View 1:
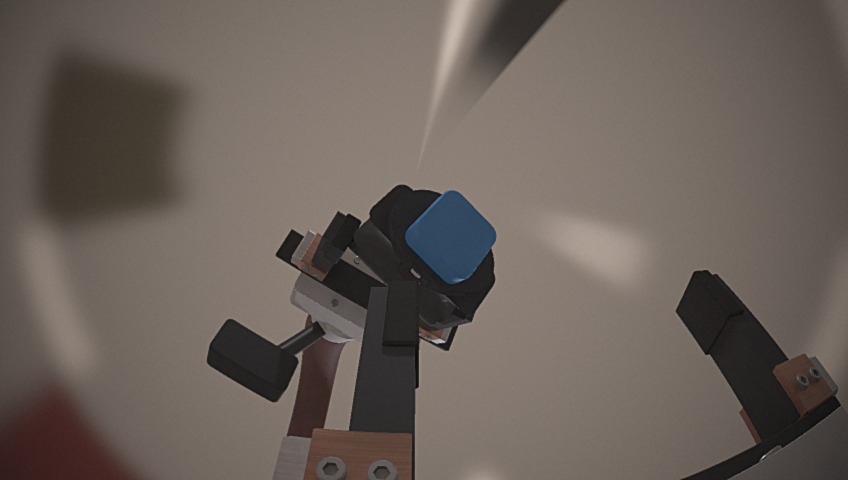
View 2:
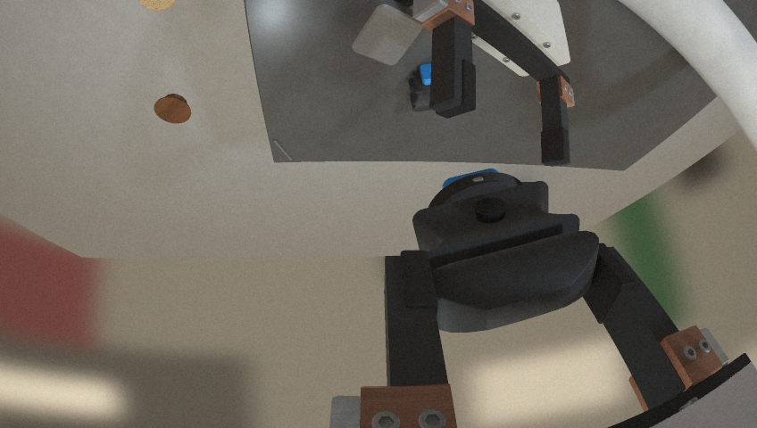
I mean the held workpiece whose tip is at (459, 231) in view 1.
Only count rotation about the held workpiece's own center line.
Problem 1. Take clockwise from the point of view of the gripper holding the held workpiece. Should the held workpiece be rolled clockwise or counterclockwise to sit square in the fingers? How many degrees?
Clockwise, 15°
